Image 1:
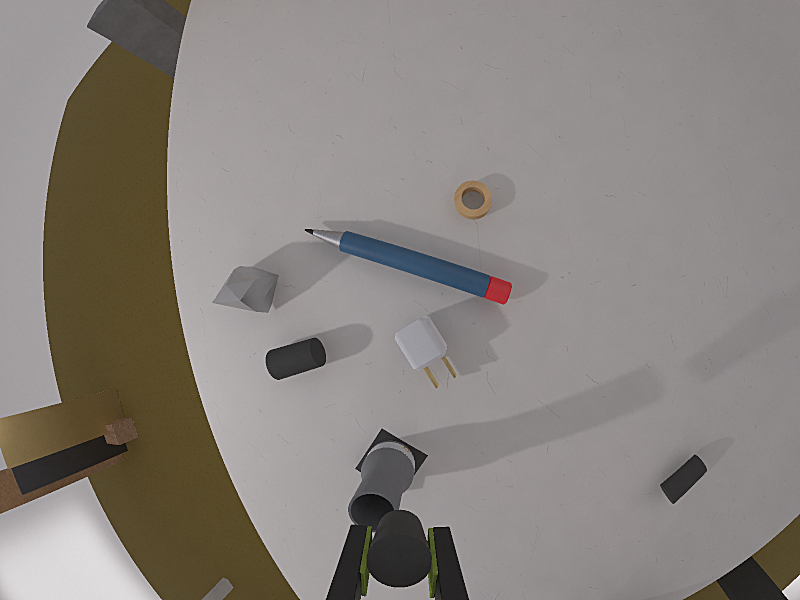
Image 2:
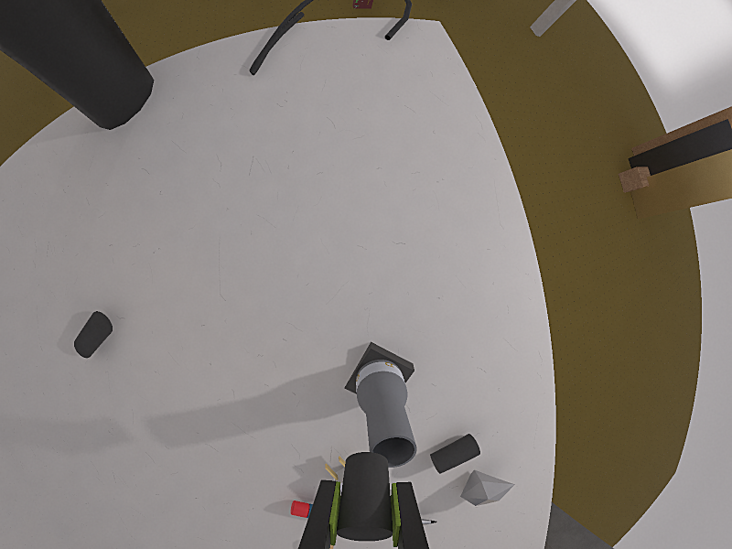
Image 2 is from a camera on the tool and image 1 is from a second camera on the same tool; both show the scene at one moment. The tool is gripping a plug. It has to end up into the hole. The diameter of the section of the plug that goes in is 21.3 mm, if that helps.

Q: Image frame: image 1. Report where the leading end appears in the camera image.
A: [400, 529]
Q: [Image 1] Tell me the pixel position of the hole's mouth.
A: [372, 512]
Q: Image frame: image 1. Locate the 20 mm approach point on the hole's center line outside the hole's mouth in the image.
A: [364, 533]
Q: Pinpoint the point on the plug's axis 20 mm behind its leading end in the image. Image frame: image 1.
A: [399, 544]
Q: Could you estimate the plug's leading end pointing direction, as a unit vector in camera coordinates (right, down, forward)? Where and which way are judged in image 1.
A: [0.01, 0.38, 0.93]
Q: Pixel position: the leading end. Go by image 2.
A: [366, 462]
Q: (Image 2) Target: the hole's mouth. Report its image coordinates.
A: [393, 452]
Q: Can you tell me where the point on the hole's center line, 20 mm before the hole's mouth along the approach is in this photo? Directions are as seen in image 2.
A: [399, 480]
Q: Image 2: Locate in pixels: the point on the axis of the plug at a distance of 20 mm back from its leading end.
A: [365, 499]
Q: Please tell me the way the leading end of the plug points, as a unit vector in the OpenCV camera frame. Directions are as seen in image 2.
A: [0.02, -0.36, 0.93]
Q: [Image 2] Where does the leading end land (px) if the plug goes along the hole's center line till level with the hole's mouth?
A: [365, 449]
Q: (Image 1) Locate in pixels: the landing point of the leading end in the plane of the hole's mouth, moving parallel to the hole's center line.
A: [401, 519]
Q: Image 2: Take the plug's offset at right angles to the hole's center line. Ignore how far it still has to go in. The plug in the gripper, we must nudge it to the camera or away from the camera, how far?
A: Away from the camera, 4.7 mm.
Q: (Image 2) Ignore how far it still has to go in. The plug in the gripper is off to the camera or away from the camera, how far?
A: To the camera, 4.7 mm.
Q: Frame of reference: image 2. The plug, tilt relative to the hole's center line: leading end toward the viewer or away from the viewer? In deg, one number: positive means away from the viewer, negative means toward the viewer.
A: -12
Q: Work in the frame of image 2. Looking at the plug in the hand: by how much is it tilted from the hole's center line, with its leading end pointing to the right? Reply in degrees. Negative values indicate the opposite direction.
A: 6
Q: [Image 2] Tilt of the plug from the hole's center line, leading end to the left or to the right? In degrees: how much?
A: 6 degrees right
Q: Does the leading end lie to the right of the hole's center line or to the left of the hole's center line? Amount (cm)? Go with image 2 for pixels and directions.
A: 1.37 cm left
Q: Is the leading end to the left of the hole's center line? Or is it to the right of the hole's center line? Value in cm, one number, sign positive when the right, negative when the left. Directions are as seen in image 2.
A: -1.37
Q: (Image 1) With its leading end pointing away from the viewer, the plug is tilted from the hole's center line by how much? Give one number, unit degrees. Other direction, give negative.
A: 13
